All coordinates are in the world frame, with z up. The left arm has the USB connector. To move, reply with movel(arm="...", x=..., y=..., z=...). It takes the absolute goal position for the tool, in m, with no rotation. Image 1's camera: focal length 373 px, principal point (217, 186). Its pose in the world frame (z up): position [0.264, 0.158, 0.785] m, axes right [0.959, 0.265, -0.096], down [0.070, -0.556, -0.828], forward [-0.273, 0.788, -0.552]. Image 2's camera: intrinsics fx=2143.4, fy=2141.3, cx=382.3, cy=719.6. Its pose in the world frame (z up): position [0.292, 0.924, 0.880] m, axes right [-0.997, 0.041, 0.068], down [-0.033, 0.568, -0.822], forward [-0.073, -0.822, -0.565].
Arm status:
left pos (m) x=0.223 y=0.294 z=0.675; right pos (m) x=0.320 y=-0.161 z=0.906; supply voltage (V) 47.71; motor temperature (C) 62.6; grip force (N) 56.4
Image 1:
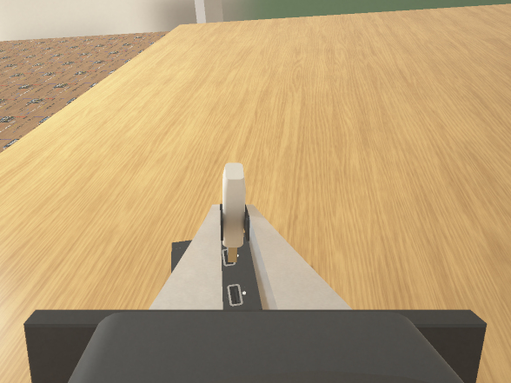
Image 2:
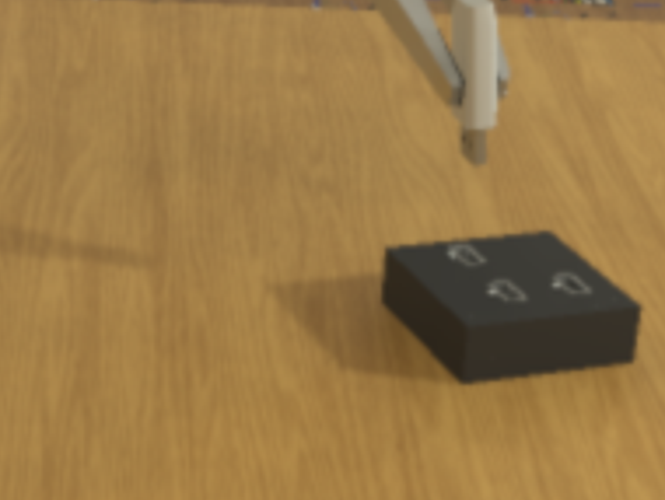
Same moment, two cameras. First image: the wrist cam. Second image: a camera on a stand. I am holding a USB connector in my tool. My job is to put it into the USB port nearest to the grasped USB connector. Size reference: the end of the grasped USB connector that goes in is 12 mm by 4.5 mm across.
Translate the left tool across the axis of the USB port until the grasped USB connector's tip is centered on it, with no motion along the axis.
movel(arm="left", x=0.222, y=0.294, z=0.675)

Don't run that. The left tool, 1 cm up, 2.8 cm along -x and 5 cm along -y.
movel(arm="left", x=0.195, y=0.244, z=0.685)
